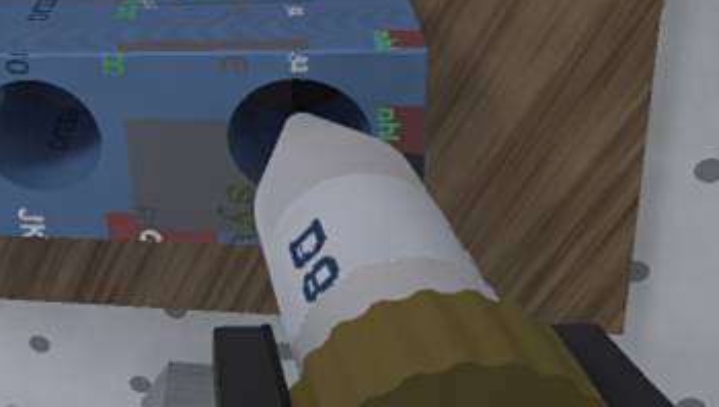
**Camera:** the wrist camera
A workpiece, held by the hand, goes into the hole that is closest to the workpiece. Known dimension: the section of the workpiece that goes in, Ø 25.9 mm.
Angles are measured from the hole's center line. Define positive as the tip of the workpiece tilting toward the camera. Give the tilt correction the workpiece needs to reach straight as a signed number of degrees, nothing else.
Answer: 3.3
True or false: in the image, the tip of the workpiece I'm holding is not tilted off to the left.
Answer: False
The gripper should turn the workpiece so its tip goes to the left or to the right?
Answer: So the tip goes to the right.
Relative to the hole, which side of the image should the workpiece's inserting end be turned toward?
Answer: Right
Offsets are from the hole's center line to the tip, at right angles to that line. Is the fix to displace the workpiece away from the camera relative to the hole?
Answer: Yes
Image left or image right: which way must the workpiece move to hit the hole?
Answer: Image left
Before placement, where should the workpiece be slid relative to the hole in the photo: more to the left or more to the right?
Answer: It should be slid more to the left.
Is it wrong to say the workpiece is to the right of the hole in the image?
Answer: No
